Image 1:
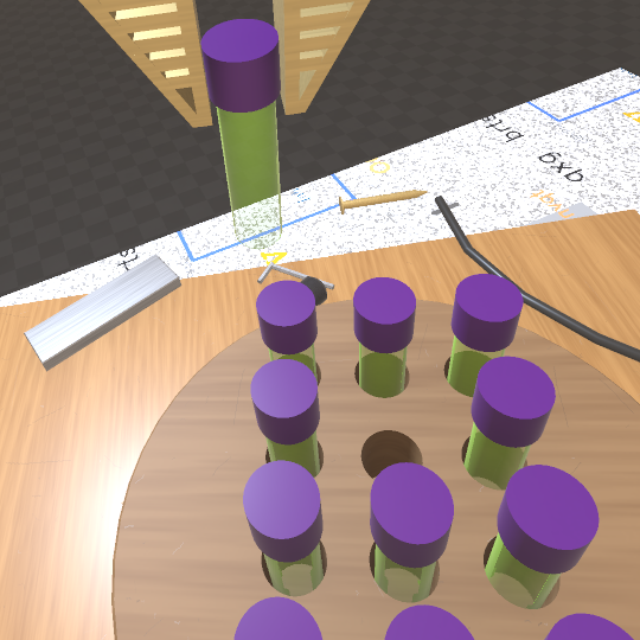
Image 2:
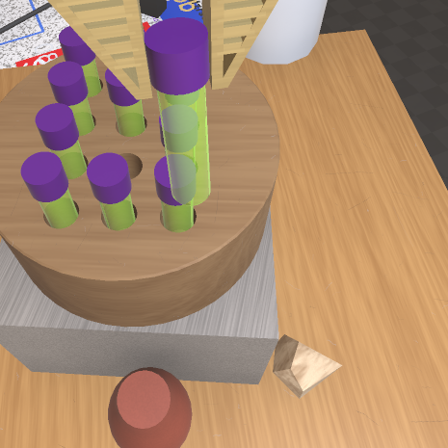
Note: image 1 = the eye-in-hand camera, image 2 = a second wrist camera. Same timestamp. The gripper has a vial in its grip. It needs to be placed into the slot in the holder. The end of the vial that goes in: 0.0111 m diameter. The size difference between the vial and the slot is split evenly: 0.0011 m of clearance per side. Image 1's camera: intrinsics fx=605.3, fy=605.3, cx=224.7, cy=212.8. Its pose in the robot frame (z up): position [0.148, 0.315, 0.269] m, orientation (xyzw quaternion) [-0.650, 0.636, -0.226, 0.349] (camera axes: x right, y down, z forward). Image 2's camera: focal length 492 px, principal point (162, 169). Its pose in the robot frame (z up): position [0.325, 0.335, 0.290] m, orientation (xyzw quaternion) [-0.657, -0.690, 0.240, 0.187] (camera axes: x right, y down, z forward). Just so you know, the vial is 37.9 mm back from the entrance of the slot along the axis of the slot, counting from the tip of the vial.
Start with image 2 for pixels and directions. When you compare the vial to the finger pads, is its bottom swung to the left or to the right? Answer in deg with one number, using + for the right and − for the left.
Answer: 0.0
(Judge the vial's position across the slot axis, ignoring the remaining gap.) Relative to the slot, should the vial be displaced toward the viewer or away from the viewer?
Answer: Away from the viewer
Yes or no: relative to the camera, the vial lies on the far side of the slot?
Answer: No
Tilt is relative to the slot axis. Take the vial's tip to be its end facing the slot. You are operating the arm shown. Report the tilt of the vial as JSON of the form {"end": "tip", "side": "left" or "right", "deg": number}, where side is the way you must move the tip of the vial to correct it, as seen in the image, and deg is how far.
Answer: {"end": "tip", "side": "left", "deg": 1.9}
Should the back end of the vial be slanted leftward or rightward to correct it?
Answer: It should be slanted rightward.
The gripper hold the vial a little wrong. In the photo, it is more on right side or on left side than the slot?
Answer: Right side
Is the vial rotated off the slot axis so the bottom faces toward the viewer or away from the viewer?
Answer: toward
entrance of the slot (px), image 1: (391, 457)
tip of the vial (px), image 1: (258, 232)
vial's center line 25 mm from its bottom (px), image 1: (250, 153)
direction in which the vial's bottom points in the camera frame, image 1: [0.10, 0.66, 0.74]
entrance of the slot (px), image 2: (125, 166)
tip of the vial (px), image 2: (191, 191)
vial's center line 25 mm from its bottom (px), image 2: (184, 127)
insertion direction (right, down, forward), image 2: [0.06, 0.58, 0.81]
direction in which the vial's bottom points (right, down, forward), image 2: [0.10, 0.66, 0.74]
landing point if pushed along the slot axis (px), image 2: (192, 250)
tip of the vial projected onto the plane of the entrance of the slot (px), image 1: (274, 332)
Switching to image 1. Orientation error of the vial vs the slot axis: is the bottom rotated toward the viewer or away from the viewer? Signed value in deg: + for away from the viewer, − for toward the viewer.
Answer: 6.5
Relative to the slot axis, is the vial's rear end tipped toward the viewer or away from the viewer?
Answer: toward
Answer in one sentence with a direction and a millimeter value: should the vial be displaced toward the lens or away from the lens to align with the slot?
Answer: It should be displaced 36 mm toward the lens.
